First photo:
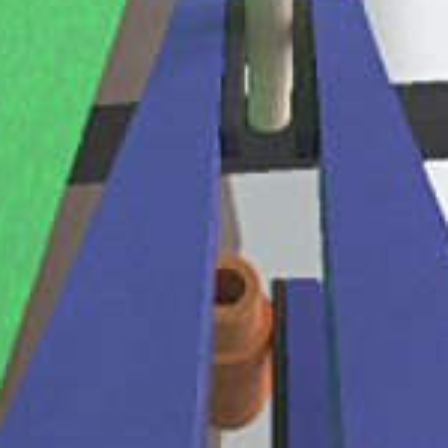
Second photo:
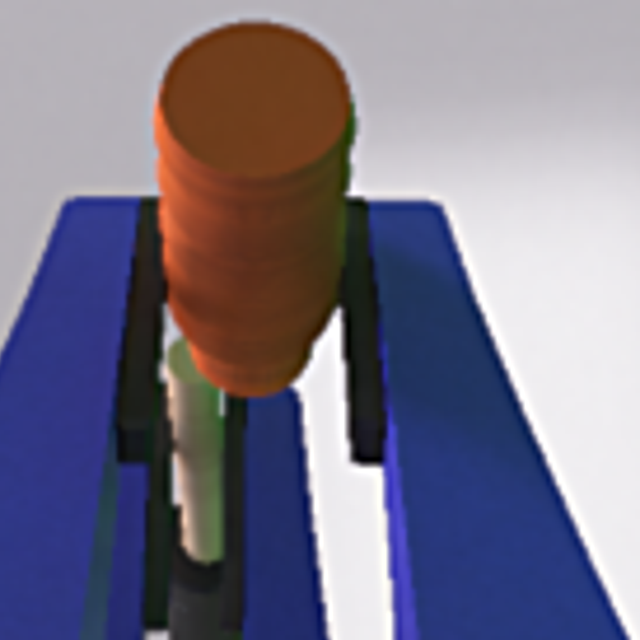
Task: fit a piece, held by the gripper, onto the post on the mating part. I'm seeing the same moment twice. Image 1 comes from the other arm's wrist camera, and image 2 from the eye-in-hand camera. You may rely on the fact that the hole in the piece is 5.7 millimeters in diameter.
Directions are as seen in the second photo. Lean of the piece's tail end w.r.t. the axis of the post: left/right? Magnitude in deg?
Right, 0.6 degrees
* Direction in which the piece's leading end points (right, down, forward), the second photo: [-0.03, 0.59, 0.80]
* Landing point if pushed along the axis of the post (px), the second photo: [253, 463]
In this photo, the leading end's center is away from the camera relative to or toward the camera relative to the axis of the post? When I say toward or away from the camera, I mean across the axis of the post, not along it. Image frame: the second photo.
Toward
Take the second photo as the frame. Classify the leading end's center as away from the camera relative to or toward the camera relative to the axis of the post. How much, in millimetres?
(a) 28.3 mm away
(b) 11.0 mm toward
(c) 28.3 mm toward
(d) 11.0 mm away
b
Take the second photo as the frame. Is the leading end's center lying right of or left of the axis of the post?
Right
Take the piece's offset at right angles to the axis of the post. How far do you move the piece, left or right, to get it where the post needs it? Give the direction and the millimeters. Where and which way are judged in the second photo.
5.2 mm left
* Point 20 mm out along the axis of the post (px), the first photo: [268, 200]
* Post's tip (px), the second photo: [192, 358]
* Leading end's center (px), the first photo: [225, 286]
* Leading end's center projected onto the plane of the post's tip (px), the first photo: [219, 187]
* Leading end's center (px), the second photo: [252, 341]
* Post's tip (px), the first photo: [268, 114]
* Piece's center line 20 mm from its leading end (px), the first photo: [227, 353]
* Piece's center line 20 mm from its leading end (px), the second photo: [254, 208]
